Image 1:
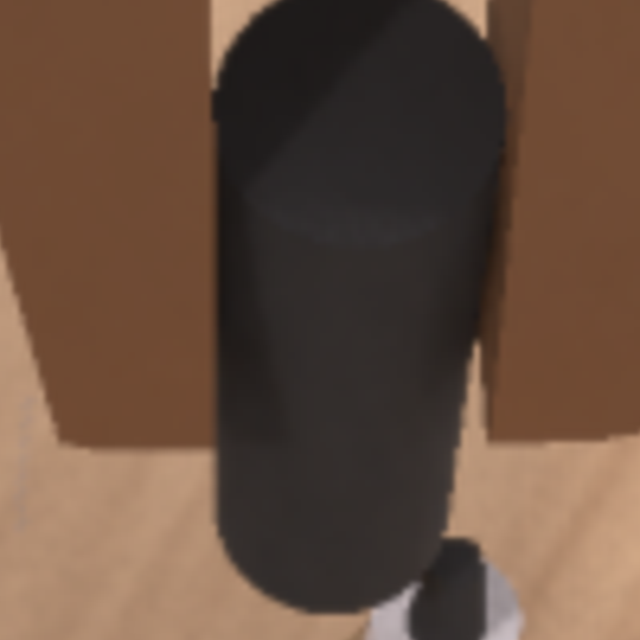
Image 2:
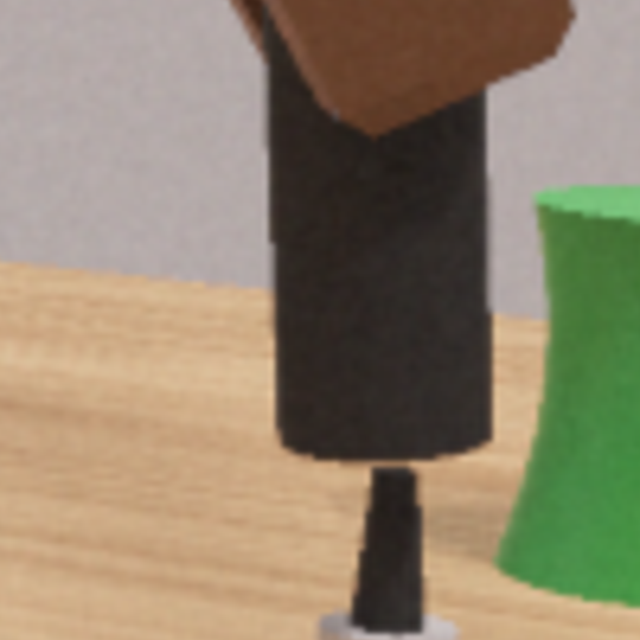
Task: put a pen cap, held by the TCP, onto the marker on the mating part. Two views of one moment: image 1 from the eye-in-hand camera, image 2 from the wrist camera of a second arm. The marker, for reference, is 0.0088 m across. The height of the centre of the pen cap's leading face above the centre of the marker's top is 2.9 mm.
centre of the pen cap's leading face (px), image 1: (331, 507)
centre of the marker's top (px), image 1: (458, 561)
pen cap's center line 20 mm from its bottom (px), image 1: (345, 305)
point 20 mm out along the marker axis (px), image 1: (490, 405)
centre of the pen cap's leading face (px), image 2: (385, 442)
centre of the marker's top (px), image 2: (395, 470)
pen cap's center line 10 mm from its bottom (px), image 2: (380, 260)
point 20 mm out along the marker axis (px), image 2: (414, 117)
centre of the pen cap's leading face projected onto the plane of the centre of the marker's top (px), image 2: (382, 494)
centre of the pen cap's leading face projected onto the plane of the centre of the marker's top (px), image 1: (329, 527)
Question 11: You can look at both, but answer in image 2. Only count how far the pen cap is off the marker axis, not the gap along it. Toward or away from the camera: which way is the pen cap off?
Toward the camera
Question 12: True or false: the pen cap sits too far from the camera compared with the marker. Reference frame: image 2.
False
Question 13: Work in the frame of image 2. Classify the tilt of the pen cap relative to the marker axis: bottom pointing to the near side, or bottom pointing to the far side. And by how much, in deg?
0.9° to the far side
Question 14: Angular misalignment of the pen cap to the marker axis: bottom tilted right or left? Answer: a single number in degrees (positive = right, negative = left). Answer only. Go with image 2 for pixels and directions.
4.5
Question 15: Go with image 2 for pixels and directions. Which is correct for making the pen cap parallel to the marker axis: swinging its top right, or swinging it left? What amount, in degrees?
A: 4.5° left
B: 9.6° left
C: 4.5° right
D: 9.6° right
C
